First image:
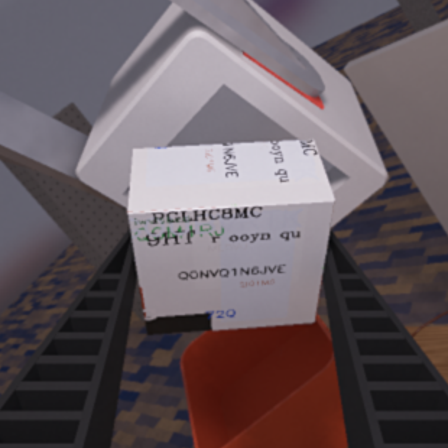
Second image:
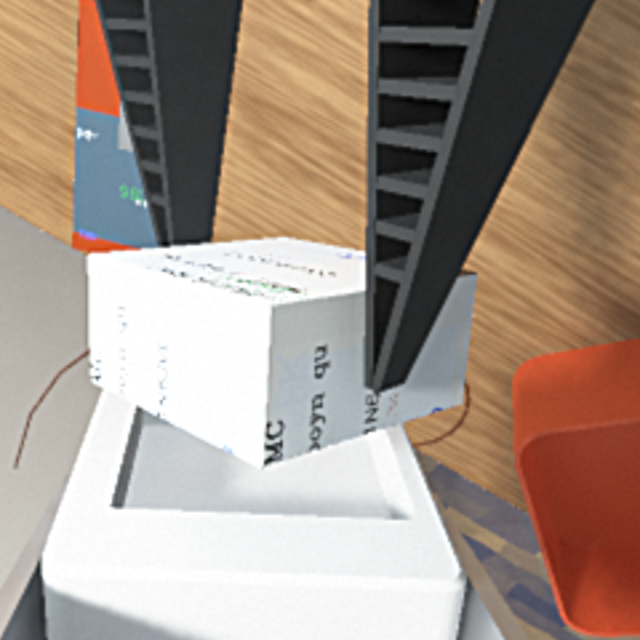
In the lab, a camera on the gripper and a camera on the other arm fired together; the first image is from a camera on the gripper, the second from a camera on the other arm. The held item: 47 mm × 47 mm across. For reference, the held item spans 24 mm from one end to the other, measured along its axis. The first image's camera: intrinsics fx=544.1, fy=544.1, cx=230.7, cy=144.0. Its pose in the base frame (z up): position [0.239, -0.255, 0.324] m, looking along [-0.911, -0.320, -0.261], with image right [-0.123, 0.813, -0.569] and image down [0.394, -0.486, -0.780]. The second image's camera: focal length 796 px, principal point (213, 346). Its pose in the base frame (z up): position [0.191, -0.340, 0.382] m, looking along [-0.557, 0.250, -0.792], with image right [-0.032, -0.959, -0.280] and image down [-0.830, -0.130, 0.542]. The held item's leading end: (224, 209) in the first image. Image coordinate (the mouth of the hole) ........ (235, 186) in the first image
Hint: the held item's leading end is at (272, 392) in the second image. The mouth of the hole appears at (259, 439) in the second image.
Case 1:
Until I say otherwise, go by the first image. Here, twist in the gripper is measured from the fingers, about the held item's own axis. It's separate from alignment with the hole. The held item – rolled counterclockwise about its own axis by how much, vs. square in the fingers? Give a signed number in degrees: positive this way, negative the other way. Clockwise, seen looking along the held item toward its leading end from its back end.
0
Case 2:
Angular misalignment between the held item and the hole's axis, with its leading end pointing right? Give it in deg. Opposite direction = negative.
-5
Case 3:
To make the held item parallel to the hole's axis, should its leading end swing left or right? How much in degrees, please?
Right, 5°
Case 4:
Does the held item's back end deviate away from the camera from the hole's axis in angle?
Yes
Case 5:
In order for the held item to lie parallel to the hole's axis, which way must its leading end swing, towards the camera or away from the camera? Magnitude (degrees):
Away, 4°
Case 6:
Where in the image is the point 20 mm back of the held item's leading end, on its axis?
(231, 263)
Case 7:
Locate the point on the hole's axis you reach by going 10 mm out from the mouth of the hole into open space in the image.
(235, 207)
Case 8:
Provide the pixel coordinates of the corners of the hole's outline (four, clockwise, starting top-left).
(223, 83), (350, 177), (244, 267), (121, 194)
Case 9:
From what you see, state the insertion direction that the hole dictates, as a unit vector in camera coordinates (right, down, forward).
[0.00, -0.55, 0.83]
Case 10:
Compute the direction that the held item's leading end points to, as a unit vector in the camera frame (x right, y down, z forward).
[-0.09, -0.60, 0.79]
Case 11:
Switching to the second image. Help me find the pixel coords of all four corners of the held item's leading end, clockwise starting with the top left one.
(91, 381), (279, 344), (462, 404), (261, 468)
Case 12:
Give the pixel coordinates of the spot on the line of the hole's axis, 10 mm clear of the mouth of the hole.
(261, 391)
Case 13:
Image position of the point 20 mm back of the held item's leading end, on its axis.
(277, 283)
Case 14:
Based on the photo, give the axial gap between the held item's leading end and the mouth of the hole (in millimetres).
10.9 mm
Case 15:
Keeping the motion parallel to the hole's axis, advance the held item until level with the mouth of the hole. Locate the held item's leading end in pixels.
(269, 446)
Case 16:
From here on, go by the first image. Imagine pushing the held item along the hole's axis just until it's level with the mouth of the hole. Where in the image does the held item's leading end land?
(225, 185)
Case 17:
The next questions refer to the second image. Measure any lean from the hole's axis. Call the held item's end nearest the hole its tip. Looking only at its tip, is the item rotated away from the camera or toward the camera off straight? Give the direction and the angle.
Toward the camera, 6°
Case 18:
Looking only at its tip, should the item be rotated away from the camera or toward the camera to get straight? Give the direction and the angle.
Away from the camera, 6°
